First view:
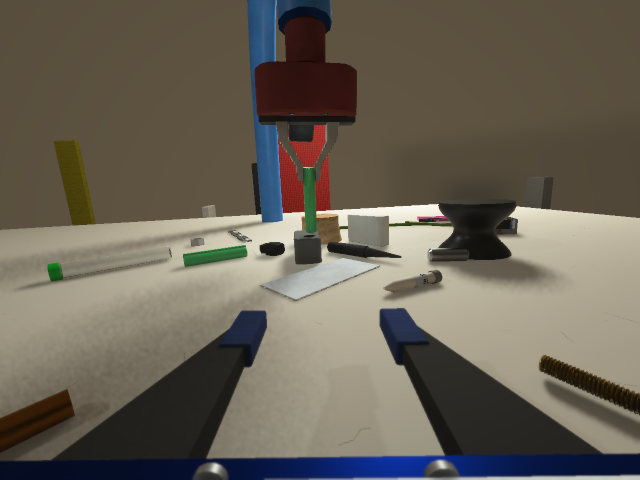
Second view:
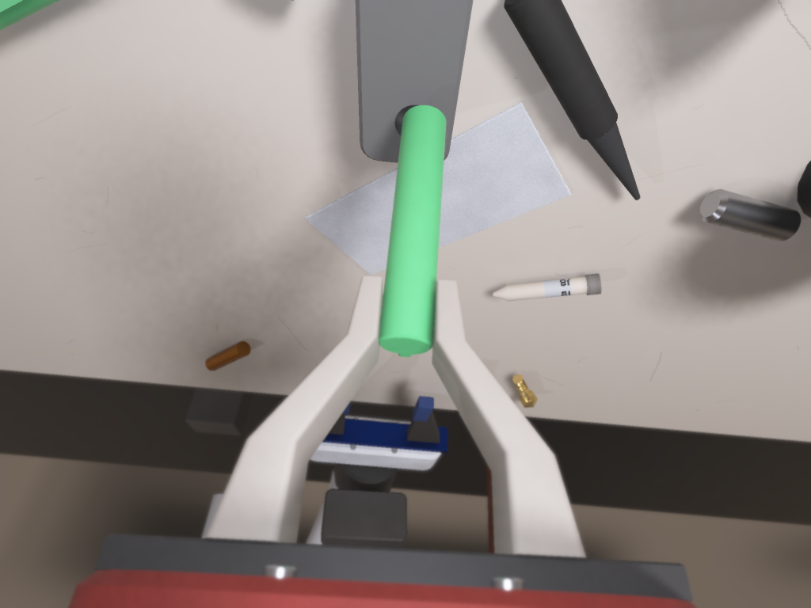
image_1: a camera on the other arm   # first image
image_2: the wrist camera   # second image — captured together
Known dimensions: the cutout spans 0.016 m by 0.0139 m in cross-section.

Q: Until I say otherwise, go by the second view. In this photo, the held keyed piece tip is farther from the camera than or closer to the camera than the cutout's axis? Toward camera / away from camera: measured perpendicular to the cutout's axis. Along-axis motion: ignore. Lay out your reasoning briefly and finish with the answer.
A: The second view: tip at (424,121), cutout at (416,124)
The first view: tip at (311,231), cutout at (309,236)
Let g be the gap along the axis, d the offset away from the second view's camera, and s the offset to the right in the second view
s ≈ 2.6 mm
In the second view it looks -1.2 mm out along the axis: 0.57 g + 0.82 d - 0.01 s = -1.2
In the first view it looks 5.6 mm out along the axis: 0.98 g - 0.18 d + 0.01 s = 5.6
Solving: g = 4.8 mm, d = -4.8 mm
Answer: closer

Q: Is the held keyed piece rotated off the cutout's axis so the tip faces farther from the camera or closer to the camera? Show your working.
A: Tip at (424,121)
50 mm back along its center line: (412,260)
If it were straight, that would be at (414,240)
The difference has a component of 21.7 px farther from the camera
At about 2.53 px/mm, that's 21.7 / 2.53 = 8.6 mm
Its rear end leans asin(8.6 / 50) = 10° that way, so its tip points closer to the camera
Answer: closer

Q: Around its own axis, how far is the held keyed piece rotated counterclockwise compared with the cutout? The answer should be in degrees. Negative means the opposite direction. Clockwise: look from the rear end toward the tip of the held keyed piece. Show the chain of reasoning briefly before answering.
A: Across its tip, its midline runs from (404,119) to (444,122)
Matched to the cutout, that would run from (405,119) to (444,123)
So it's rolled about 2° counterclockwise
Answer: 2

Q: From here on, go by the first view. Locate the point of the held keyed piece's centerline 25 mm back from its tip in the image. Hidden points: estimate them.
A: (310,211)

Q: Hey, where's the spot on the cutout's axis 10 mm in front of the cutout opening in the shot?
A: (309,227)

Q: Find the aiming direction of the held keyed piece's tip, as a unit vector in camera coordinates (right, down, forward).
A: [0.03, 0.93, 0.36]

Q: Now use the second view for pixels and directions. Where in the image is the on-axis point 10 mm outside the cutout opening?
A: (414,143)

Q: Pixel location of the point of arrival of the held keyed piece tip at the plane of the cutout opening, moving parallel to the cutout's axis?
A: (425,112)

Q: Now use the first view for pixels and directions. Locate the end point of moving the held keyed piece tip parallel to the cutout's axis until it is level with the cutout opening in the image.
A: (311,235)
